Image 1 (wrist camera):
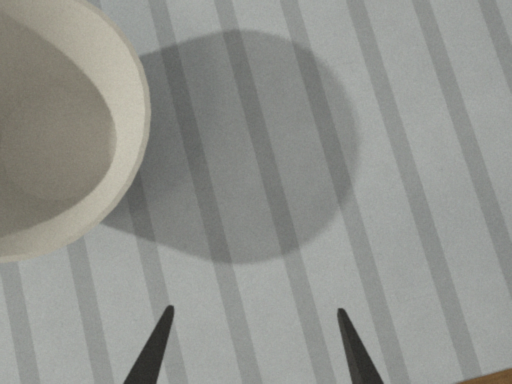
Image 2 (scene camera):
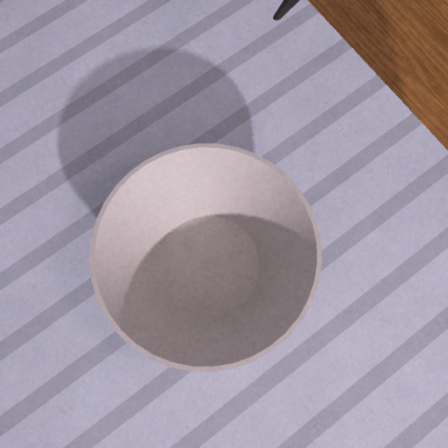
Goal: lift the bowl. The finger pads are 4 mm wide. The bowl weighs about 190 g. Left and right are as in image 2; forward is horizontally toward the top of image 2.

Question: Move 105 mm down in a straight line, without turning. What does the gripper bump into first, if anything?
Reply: Nothing
